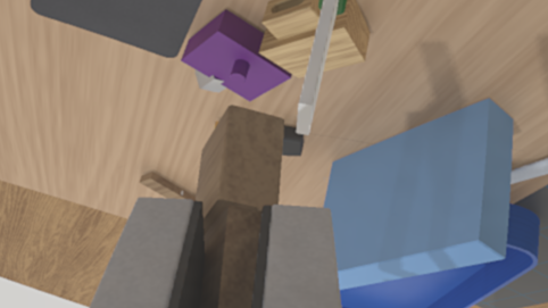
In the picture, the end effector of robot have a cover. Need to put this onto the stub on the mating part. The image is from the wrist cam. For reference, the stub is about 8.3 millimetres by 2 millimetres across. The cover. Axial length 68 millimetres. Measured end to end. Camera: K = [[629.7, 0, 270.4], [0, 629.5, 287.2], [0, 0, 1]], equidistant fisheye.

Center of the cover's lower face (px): [241, 134]
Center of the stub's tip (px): [303, 119]
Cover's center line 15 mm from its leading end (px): [232, 222]
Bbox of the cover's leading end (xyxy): [201, 102, 286, 162]
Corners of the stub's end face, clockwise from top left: [298, 102], [312, 105], [308, 135], [296, 132]
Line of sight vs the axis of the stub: 57 degrees
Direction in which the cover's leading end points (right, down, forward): [0.07, -0.95, 0.31]
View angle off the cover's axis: 58 degrees
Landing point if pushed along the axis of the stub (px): [244, 123]
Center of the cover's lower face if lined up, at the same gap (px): [301, 130]

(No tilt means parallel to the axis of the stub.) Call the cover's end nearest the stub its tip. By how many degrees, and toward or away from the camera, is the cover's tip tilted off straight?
2 degrees, away from the camera.

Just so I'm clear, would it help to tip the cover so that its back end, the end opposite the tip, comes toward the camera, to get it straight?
No

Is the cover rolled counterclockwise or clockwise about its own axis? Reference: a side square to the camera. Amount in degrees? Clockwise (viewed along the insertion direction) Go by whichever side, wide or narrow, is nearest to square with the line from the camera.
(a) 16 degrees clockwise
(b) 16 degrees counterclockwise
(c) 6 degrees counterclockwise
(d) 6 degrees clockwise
a

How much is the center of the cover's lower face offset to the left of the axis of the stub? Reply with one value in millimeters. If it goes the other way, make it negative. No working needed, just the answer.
+8.6

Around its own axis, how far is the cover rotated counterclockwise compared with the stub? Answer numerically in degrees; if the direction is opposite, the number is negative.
-21

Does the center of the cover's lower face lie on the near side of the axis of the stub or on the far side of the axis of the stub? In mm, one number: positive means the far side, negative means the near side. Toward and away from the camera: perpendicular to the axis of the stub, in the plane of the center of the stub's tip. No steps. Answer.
+5.4

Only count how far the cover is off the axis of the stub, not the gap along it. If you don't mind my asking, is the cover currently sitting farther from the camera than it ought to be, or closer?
farther

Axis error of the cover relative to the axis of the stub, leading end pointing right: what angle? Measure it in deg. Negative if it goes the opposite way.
-8

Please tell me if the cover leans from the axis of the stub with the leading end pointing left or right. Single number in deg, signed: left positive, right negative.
+8

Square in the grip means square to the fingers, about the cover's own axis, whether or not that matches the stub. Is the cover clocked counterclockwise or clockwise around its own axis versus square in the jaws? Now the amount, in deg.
21 degrees clockwise
